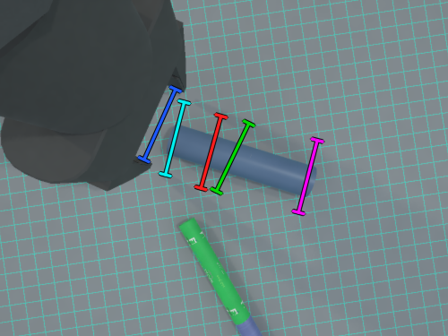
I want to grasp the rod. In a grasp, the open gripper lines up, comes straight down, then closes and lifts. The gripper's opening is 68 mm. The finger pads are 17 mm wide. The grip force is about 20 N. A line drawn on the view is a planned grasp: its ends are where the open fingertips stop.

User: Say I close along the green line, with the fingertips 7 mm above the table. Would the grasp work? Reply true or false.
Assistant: true
